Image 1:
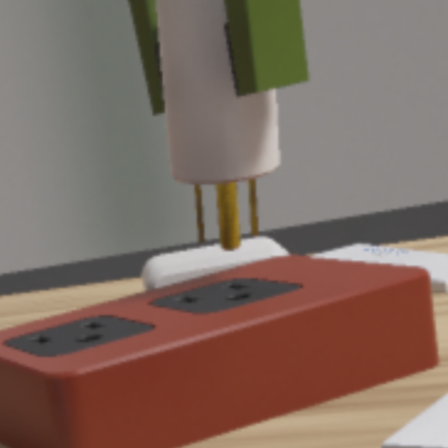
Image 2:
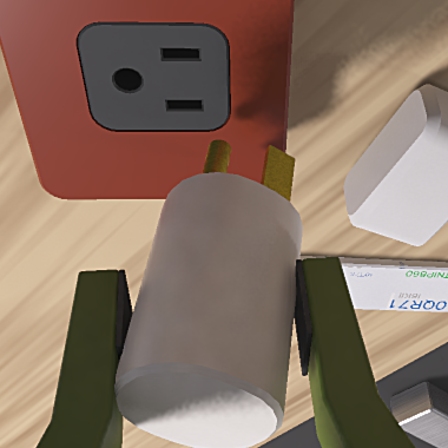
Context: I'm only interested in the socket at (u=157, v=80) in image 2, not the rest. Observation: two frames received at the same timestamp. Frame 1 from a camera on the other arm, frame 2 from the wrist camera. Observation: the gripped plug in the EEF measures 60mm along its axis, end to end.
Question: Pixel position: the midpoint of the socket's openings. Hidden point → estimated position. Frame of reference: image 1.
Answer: x=223, y=294
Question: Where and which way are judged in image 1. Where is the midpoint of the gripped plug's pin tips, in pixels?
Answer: x=229, y=241
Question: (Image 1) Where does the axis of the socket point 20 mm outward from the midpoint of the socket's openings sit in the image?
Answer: x=210, y=207
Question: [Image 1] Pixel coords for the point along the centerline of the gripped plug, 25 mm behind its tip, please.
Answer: x=222, y=138
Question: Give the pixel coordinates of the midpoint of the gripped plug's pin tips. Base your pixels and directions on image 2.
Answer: x=244, y=159
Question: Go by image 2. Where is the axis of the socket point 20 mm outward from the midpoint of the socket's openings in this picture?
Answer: x=150, y=147
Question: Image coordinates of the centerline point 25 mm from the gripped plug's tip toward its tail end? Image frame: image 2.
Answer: x=227, y=248
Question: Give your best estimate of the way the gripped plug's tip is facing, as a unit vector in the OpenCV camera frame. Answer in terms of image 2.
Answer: [0.08, -0.74, 0.66]
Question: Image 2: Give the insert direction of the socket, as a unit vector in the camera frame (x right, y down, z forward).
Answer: [-0.06, -0.75, 0.66]
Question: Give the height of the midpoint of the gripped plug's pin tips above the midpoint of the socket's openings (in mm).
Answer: 8
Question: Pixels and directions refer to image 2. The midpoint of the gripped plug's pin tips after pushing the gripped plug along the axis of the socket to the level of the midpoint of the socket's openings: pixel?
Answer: x=244, y=134
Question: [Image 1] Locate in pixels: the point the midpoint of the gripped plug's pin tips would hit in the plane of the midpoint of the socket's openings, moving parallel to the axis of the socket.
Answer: x=234, y=274
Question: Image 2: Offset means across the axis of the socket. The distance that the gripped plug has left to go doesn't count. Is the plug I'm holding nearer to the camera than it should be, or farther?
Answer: It's farther than it should be.
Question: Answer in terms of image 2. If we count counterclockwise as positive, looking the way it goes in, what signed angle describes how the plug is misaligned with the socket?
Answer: -30°
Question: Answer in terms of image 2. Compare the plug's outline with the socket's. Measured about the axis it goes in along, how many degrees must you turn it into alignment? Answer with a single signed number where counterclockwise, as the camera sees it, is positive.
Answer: +30 degrees
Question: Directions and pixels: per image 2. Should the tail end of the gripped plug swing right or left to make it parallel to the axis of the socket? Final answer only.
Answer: Right
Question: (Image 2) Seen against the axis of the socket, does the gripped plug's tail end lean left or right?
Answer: Left
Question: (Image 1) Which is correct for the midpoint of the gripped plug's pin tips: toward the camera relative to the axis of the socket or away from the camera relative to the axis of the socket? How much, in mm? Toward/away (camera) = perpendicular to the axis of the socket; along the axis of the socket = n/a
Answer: 22 mm away
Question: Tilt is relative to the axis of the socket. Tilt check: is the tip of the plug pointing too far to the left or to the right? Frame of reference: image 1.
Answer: left
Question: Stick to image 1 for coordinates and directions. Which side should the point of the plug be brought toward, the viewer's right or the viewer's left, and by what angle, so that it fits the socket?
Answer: The viewer's right, 4°
